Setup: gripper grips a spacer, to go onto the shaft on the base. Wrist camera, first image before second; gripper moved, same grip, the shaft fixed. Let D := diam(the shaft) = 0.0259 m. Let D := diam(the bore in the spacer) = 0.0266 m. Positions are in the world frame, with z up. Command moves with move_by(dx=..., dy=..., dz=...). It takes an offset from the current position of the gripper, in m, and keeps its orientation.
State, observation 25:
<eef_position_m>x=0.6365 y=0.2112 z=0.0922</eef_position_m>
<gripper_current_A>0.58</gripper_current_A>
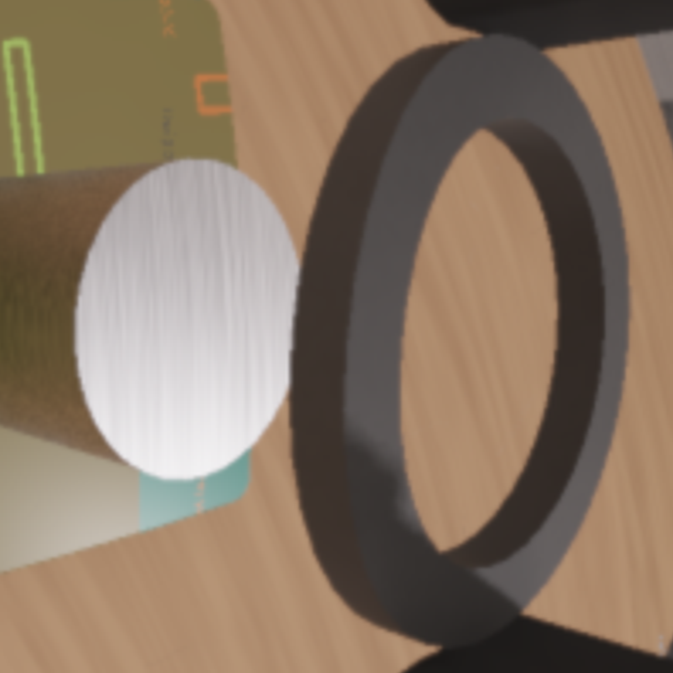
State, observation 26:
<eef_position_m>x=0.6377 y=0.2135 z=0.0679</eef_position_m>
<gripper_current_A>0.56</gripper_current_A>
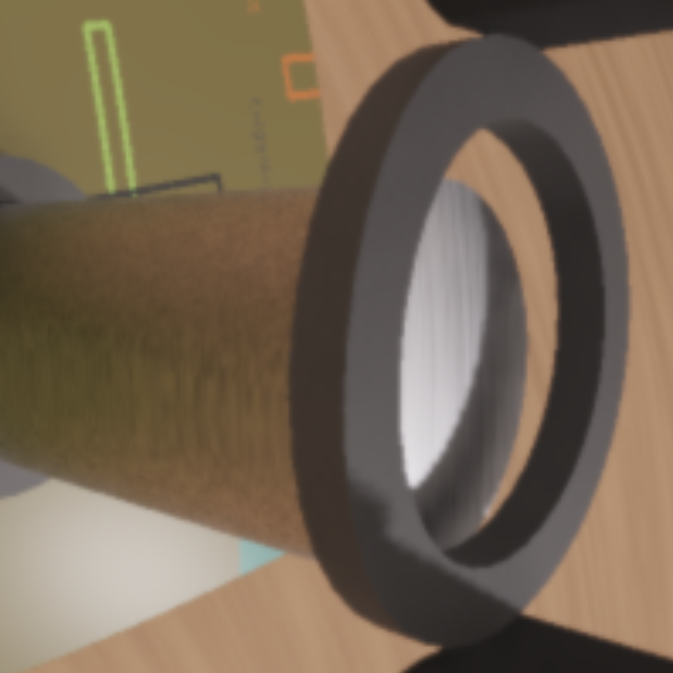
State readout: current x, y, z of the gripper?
x=0.6377 y=0.2135 z=0.0679
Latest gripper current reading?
0.56 A
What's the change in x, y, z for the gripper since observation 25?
x=0.0012 y=0.0023 z=-0.0243
